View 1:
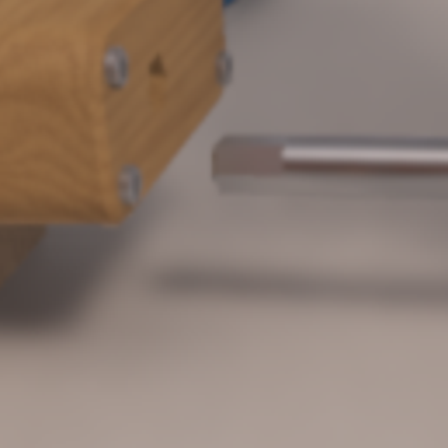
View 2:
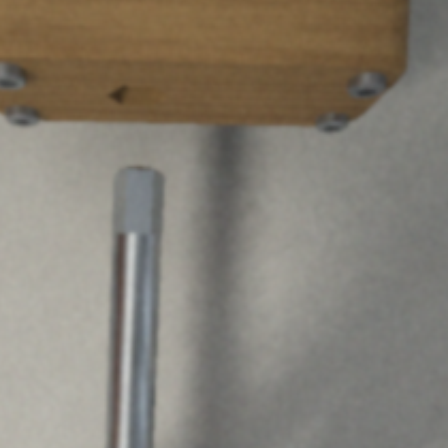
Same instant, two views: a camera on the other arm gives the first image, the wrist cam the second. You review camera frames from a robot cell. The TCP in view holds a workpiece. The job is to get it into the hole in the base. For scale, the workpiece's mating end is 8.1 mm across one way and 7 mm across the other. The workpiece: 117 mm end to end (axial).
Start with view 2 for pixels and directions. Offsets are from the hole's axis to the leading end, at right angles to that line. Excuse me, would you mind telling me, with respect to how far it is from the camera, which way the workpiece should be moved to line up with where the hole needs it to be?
Nearer the camera

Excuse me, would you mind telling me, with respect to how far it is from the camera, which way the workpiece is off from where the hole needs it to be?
Too far from the camera

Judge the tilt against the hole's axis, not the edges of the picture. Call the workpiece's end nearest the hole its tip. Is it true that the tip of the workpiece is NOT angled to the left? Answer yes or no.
yes

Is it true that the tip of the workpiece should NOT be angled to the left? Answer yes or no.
no
